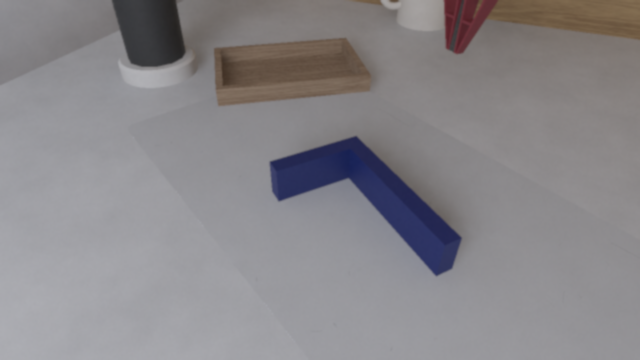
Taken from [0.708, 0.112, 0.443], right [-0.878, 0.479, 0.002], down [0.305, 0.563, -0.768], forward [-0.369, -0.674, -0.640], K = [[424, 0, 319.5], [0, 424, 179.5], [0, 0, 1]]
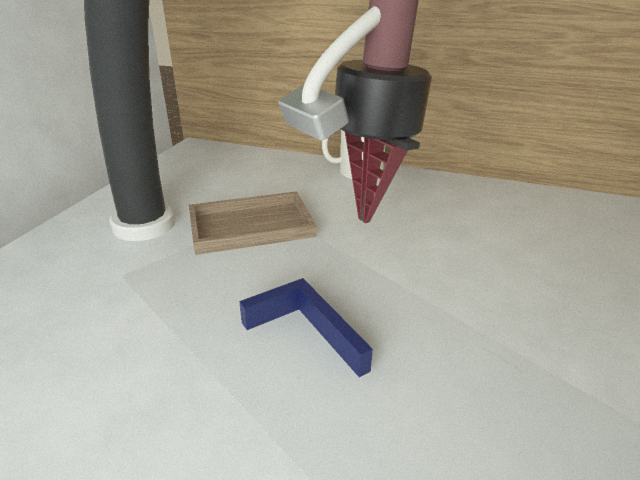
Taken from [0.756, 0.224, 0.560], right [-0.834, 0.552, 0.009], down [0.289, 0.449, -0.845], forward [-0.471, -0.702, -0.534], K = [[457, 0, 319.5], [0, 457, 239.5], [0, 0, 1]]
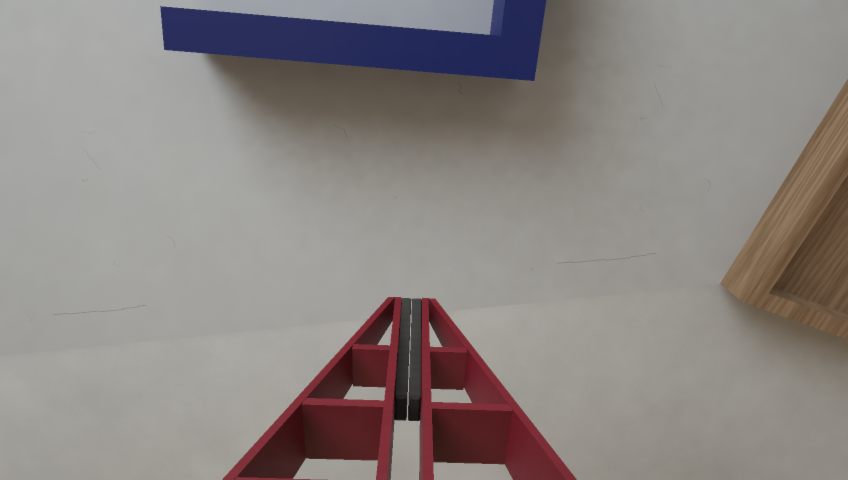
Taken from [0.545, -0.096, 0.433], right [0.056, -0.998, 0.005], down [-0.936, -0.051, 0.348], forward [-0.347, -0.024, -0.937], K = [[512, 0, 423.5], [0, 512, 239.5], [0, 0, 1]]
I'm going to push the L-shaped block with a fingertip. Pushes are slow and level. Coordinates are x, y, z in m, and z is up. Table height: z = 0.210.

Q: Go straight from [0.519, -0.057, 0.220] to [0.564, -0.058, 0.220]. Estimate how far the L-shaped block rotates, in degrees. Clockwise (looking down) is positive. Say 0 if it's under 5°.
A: 20
